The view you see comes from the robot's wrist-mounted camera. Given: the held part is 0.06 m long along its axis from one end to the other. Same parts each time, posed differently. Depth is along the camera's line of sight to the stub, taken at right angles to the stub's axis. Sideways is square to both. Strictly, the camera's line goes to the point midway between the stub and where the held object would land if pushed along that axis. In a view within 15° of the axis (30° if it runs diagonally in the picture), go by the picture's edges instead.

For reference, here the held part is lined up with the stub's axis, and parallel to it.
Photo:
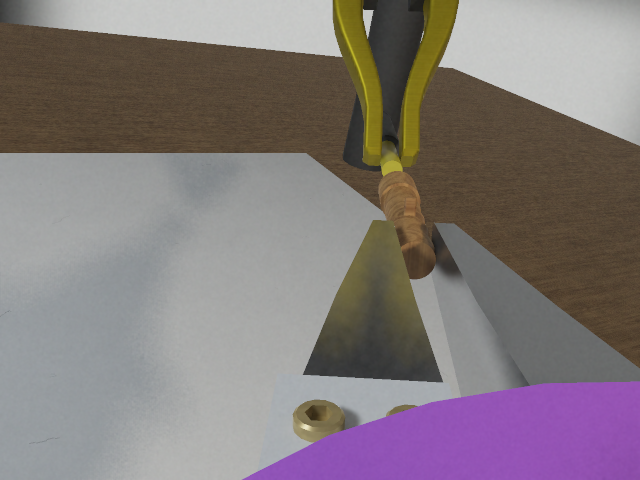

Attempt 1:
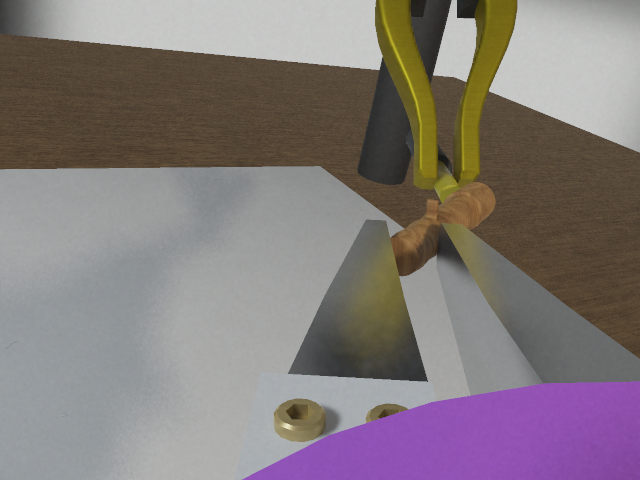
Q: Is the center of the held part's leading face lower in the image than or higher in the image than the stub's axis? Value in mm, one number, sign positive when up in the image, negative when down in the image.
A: -0.4

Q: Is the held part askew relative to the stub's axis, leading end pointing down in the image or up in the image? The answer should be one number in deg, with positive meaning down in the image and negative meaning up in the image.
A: 1.5

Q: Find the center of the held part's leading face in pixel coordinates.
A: [476, 200]

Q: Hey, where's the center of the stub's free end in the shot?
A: [451, 196]

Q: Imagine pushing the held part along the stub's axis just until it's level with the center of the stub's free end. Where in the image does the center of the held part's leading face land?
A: [474, 197]

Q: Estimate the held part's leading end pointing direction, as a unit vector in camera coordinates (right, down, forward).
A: [0.50, -0.26, 0.83]

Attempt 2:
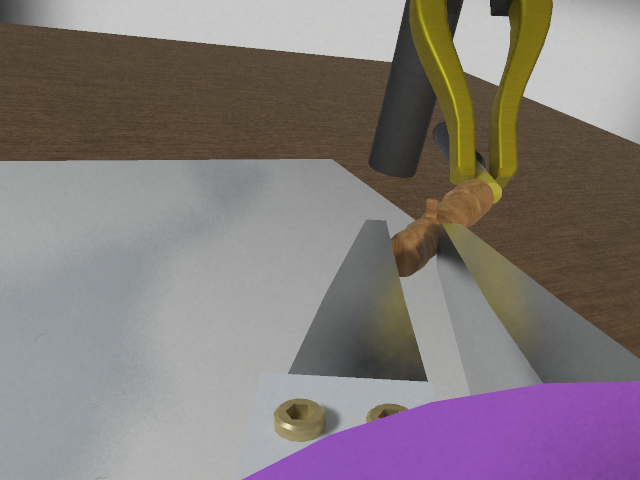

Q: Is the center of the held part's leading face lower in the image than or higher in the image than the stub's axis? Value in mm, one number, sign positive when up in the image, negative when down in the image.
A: 0.8

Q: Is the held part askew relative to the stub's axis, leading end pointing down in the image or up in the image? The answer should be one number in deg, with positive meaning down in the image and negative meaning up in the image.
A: 0.9

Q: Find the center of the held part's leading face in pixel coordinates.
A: [474, 196]

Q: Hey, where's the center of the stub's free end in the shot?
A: [490, 193]

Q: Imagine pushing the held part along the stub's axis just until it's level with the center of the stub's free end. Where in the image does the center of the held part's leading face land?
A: [470, 190]

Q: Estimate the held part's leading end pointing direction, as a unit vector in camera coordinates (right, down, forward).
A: [0.49, -0.29, 0.83]

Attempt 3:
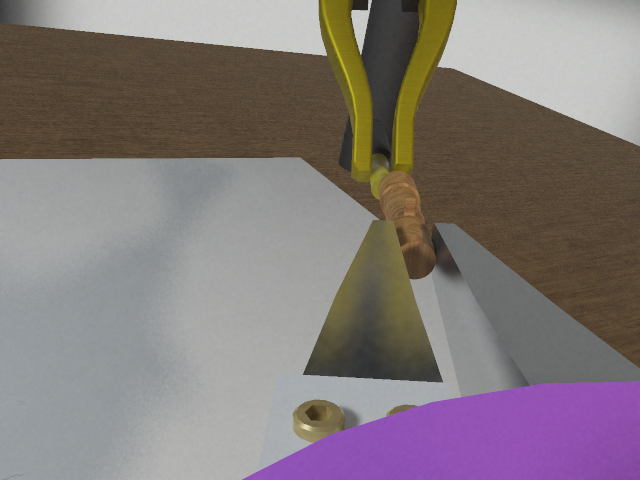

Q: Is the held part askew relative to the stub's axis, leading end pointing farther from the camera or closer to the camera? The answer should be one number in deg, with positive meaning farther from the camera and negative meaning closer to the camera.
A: 0.0

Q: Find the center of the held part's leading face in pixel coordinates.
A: [396, 188]

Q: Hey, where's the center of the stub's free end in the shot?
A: [382, 189]

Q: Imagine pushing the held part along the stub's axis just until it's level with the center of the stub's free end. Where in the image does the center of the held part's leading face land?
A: [396, 188]

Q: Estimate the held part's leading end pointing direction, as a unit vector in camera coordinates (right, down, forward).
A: [0.05, -0.34, 0.94]

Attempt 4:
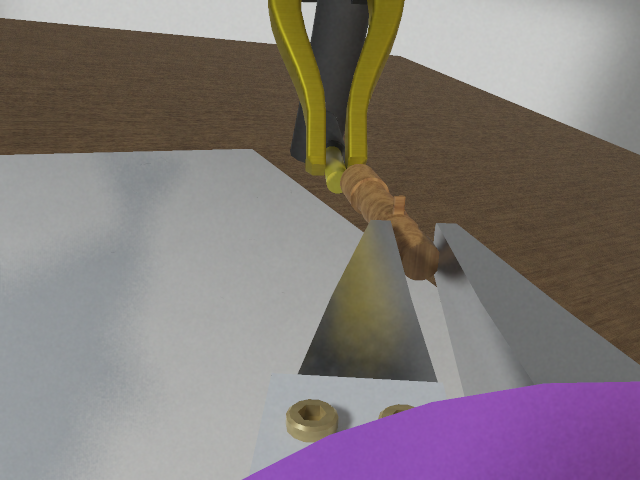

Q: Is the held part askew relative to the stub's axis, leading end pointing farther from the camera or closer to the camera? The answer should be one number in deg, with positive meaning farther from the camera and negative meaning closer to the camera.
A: -4.1

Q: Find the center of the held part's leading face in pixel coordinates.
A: [358, 181]

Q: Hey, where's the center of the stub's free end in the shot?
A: [337, 182]

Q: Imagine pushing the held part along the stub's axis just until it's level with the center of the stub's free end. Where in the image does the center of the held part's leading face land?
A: [357, 179]

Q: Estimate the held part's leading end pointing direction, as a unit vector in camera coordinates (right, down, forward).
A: [-0.18, -0.38, 0.91]

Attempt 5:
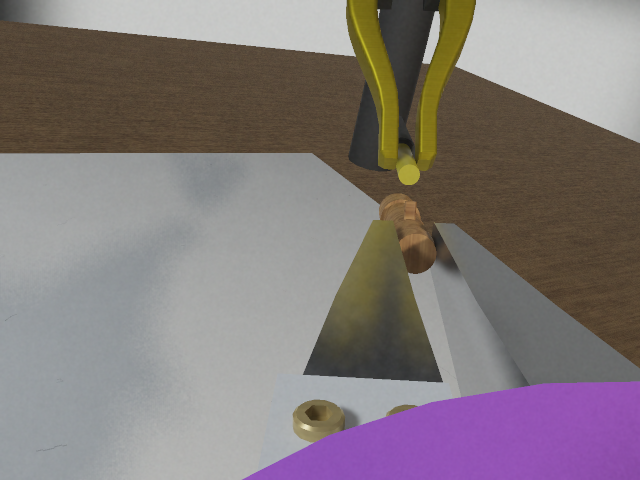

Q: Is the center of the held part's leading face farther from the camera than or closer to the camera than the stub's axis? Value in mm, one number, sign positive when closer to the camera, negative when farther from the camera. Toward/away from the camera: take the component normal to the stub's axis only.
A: -5.3

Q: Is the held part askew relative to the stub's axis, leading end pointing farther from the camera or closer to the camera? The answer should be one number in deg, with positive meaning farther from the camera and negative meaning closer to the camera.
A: 8.3

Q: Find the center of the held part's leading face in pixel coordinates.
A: [397, 211]

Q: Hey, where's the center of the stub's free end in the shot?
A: [409, 174]

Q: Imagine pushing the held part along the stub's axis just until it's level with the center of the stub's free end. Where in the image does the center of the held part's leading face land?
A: [393, 194]

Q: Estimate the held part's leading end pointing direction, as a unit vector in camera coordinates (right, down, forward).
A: [0.05, -0.20, 0.98]

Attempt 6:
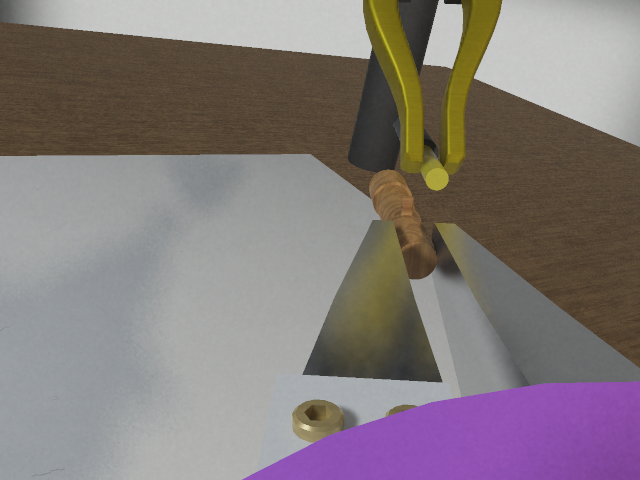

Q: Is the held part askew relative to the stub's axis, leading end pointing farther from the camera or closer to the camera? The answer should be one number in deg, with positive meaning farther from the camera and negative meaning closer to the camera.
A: -1.3

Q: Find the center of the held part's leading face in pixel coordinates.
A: [387, 187]

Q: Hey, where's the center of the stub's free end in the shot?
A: [437, 179]

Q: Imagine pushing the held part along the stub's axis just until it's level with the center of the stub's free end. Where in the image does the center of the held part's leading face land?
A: [386, 185]

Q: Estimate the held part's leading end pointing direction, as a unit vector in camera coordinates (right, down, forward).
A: [-0.01, -0.35, 0.94]

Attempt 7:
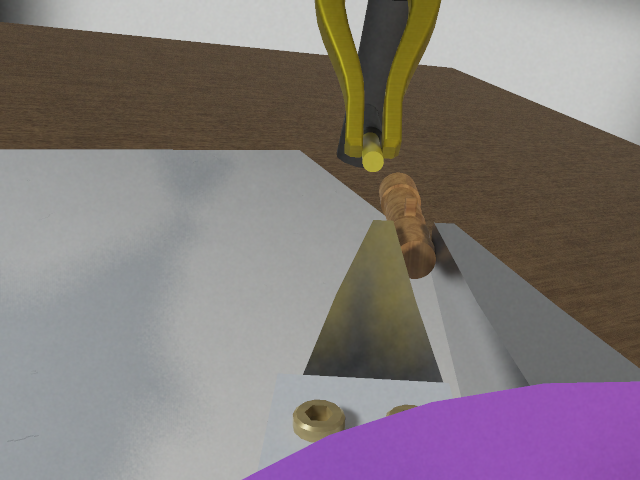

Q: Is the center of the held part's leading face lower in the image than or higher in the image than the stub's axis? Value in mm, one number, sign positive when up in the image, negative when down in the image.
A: -4.6

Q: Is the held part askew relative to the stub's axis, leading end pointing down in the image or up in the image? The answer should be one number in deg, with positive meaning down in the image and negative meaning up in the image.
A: 0.7

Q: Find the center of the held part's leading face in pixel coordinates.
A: [397, 190]

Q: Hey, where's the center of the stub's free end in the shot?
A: [373, 161]

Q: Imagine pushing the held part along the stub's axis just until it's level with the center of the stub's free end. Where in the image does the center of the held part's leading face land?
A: [393, 175]

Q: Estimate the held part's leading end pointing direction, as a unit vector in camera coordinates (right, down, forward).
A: [0.05, -0.33, 0.94]
